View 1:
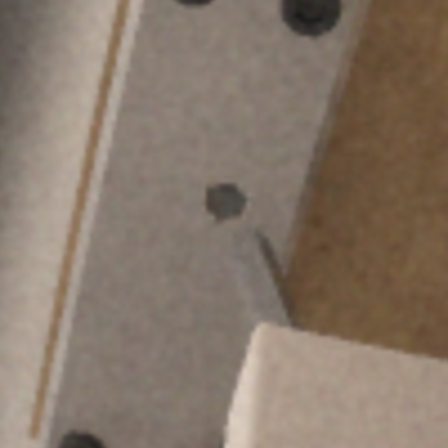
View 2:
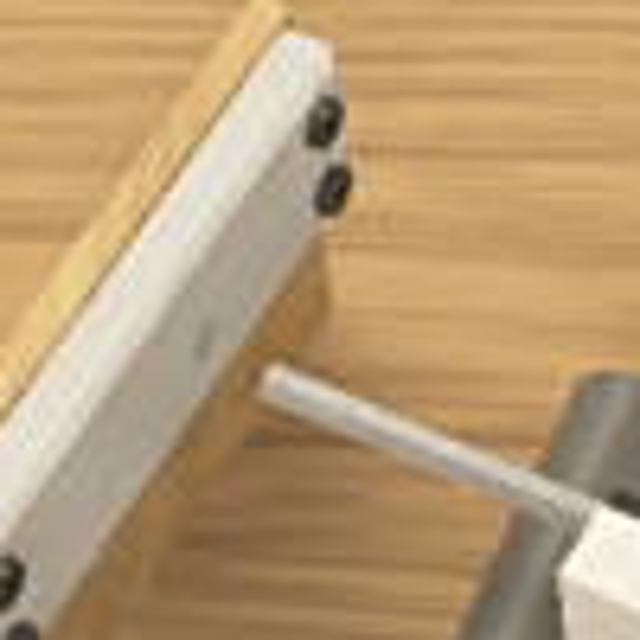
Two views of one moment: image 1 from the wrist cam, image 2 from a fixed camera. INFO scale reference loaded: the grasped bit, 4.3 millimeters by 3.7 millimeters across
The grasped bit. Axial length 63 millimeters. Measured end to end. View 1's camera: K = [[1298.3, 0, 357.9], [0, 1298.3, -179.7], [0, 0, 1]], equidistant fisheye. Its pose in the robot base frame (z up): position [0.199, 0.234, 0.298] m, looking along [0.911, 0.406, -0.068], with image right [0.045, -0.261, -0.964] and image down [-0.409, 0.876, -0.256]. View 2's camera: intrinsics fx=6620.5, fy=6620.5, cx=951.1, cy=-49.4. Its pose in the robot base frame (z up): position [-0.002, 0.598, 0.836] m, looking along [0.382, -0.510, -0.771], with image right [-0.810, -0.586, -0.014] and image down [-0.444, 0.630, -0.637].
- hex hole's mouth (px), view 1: (225, 202)
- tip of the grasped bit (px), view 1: (247, 244)
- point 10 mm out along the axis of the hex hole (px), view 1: (215, 256)
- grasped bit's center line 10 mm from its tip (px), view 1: (266, 297)
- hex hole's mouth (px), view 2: (208, 339)
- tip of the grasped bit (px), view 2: (264, 379)
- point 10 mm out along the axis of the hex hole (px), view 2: (293, 374)
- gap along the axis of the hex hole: 6.3 mm
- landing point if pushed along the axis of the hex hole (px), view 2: (210, 357)
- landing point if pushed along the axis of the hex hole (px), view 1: (251, 210)
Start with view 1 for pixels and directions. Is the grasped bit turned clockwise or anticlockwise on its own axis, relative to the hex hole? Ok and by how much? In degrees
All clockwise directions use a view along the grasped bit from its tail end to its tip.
Can't tell exactly from this view: probably between 7 degrees clockwise and 23 degrees anticlockwise. A closer look or another angle would help.
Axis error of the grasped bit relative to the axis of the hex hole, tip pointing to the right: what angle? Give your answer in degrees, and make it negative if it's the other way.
-14
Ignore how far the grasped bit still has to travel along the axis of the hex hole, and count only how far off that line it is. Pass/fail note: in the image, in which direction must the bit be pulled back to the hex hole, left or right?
Left
